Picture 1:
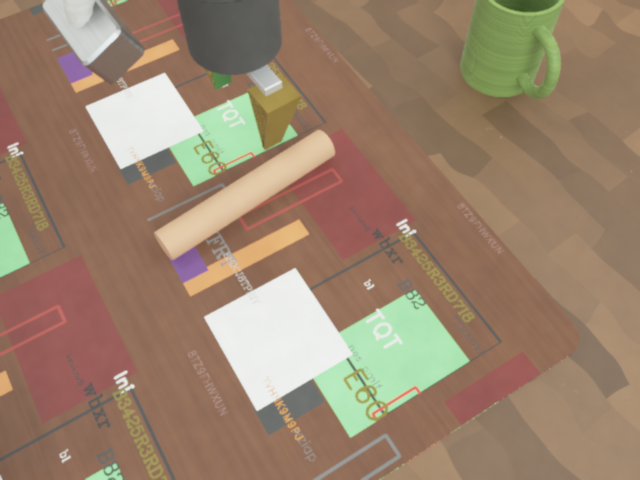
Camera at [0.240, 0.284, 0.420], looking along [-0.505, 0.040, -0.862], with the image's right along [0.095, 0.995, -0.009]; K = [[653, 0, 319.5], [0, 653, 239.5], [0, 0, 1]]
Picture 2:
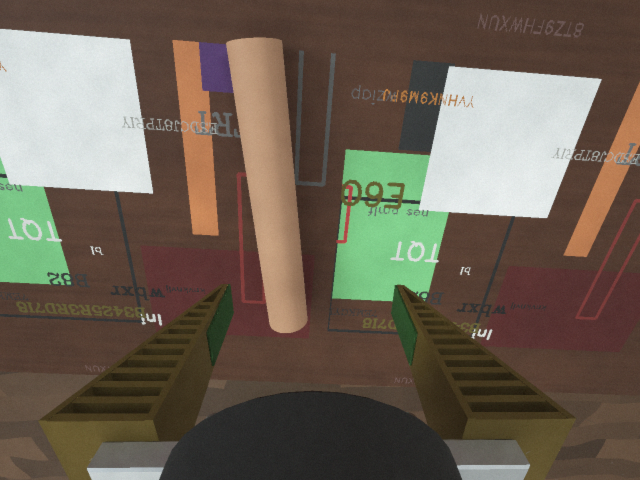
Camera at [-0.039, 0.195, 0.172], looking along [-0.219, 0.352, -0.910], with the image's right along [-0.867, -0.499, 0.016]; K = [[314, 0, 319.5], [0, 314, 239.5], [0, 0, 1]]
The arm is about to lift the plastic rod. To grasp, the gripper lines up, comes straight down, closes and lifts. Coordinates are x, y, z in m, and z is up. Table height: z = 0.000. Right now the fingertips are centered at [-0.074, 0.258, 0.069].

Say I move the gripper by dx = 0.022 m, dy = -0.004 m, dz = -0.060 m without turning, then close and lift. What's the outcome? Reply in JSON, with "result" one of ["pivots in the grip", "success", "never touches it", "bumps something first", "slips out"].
{"result": "success"}

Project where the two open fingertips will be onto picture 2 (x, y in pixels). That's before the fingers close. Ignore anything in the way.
[223, 212] and [338, 213]

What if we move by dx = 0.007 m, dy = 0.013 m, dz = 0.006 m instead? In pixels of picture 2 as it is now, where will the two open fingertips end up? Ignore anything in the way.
[196, 325] and [360, 326]

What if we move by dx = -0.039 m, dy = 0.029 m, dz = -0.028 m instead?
[290, 337] and [408, 337]

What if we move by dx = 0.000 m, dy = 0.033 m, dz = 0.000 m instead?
[201, 354] and [348, 354]

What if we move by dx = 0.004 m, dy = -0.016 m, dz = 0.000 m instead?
[241, 262] and [410, 263]
